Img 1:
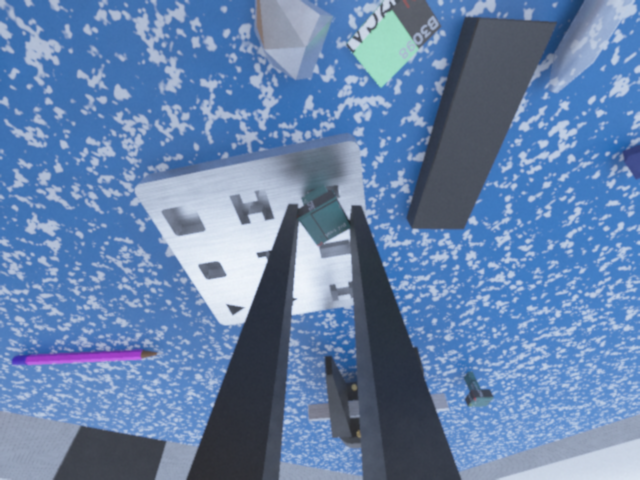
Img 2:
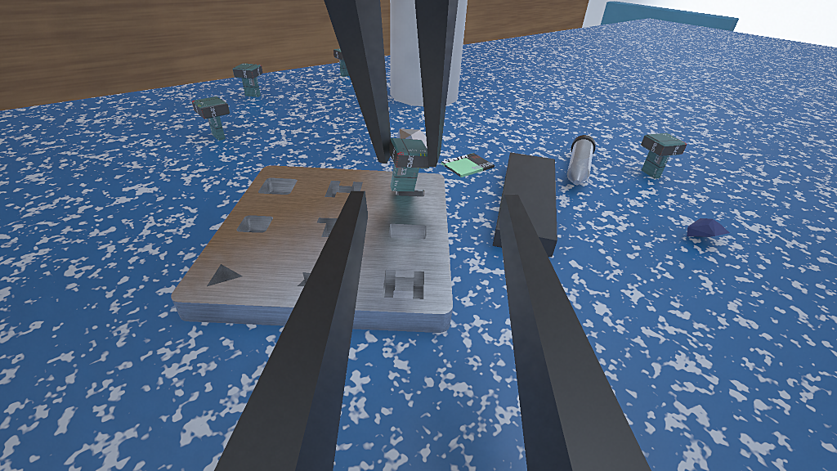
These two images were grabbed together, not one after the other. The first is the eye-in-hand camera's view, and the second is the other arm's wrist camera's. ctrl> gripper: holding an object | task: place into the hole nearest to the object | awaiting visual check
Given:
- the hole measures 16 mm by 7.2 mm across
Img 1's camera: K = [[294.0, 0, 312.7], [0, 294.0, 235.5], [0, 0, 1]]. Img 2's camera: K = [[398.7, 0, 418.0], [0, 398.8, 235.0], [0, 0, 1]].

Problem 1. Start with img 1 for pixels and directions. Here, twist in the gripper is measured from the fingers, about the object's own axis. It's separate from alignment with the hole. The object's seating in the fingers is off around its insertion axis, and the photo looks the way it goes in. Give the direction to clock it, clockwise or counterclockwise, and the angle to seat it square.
clockwise, 29°

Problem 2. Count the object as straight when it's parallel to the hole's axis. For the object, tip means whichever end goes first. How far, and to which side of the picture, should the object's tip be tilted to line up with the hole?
9° to the right

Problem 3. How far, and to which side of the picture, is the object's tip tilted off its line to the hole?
9° to the left

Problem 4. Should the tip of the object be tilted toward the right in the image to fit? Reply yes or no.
yes

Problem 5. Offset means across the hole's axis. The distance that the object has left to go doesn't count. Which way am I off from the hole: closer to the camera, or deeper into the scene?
Closer to the camera.

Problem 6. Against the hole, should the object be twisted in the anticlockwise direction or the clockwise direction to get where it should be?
clockwise

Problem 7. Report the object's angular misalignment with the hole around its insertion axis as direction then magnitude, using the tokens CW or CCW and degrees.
CCW 17

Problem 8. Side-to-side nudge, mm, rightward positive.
5.2 mm

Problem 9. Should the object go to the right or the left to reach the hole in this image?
The right
